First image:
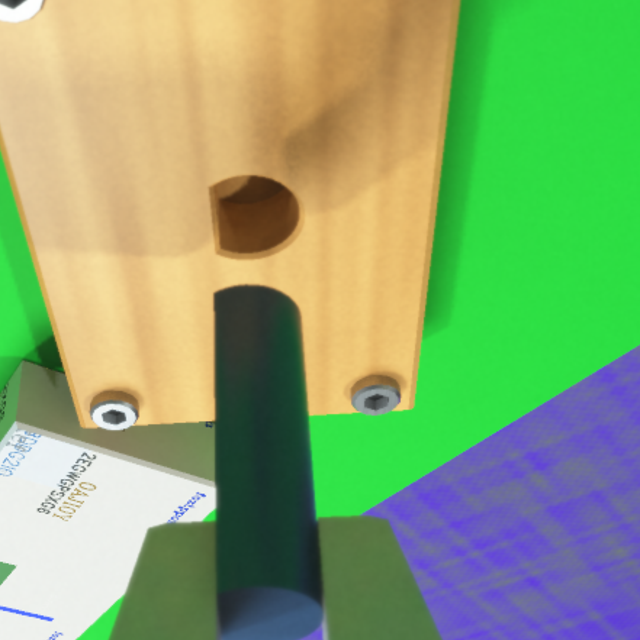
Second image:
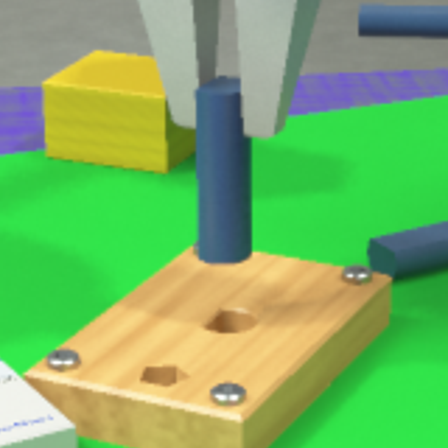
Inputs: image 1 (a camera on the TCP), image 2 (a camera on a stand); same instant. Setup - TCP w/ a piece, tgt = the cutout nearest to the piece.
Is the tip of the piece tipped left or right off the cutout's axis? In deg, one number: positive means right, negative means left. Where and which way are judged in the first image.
0.5
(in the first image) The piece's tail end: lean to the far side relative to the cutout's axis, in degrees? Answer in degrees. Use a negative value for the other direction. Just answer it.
0.0
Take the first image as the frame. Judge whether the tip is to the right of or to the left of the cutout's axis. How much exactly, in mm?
left, 1 mm
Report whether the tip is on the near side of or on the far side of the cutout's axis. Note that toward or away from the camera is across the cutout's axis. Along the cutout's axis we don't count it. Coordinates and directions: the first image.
far side
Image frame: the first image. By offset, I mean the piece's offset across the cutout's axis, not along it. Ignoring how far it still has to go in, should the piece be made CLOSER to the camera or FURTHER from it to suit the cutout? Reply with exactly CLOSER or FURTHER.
CLOSER
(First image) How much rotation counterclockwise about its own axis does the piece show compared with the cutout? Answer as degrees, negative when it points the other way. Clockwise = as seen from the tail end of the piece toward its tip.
-0.9
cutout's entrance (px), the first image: (247, 219)
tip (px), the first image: (247, 322)
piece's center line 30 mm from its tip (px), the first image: (256, 585)
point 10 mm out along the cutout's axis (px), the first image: (250, 286)
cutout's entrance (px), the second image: (228, 320)
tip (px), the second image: (223, 254)
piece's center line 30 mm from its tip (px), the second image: (221, 101)
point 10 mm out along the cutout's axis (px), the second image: (228, 272)
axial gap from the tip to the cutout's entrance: 14 mm
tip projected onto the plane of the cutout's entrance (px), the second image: (223, 321)
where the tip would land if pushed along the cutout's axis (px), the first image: (243, 226)
